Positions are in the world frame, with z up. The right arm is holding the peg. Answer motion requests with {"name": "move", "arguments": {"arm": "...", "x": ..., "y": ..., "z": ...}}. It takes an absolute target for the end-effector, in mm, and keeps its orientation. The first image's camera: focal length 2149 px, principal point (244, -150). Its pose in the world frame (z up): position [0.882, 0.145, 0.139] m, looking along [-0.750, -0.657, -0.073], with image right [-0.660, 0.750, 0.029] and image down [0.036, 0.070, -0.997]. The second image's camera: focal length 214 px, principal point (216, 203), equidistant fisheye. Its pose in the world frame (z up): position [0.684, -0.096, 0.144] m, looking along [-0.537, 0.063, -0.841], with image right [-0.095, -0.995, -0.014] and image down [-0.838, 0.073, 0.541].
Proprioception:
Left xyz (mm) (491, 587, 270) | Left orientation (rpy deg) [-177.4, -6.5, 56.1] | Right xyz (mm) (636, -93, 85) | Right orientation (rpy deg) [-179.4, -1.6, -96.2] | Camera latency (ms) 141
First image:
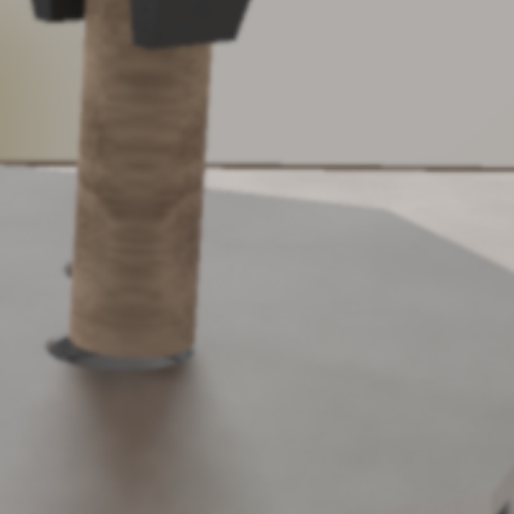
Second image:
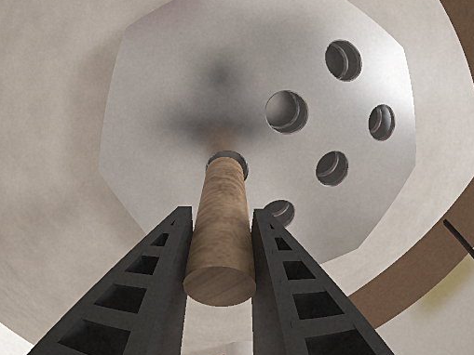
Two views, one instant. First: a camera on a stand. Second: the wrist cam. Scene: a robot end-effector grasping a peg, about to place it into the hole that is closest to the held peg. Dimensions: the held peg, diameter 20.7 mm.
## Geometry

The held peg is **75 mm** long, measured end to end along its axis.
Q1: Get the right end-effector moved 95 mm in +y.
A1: {"name": "move", "arguments": {"arm": "right", "x": 636, "y": 2, "z": 85}}
